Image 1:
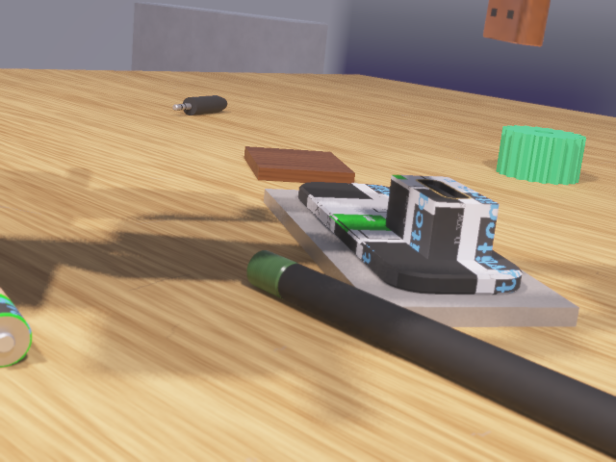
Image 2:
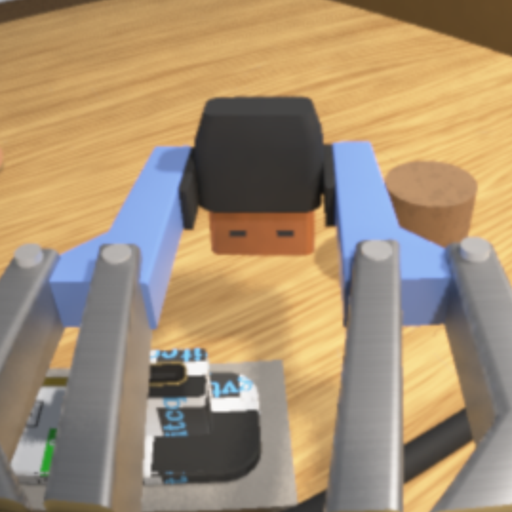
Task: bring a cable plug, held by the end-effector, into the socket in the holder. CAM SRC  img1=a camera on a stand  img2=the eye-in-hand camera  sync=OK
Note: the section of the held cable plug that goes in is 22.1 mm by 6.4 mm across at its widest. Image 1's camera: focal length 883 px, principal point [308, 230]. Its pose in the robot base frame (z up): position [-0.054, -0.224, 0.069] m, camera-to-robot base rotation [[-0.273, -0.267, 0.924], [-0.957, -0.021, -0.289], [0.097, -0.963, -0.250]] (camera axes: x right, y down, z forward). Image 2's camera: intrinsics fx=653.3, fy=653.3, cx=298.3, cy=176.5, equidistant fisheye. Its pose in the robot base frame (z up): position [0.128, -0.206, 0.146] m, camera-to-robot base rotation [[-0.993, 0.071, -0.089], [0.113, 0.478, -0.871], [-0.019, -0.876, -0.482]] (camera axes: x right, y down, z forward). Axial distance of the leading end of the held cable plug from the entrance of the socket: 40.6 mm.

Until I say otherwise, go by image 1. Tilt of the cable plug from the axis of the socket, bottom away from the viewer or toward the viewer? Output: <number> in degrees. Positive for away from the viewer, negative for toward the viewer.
0
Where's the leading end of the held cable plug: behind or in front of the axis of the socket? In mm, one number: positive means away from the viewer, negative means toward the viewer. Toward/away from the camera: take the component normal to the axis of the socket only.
-31.6
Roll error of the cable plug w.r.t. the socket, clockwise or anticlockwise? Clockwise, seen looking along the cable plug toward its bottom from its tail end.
Clockwise
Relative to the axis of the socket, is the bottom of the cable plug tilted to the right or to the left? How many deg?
1 degree left
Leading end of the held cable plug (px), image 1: [511, 41]
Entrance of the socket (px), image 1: [442, 188]
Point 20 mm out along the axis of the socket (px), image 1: [452, 114]
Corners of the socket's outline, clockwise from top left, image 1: [414, 179], [438, 180], [472, 199], [447, 198]
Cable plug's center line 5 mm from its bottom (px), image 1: [515, 18]
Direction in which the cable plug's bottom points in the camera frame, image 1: [-0.12, 0.96, 0.26]
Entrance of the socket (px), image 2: [142, 374]
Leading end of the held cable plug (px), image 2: [263, 247]
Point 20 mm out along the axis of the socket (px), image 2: [128, 316]
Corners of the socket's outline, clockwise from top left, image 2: [101, 365], [186, 363], [185, 382], [98, 384]
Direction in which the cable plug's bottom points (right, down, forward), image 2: [0.00, 0.89, 0.46]
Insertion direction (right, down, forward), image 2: [0.02, 0.88, 0.48]
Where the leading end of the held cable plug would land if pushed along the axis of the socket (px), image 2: [271, 378]
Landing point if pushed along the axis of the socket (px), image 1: [484, 220]
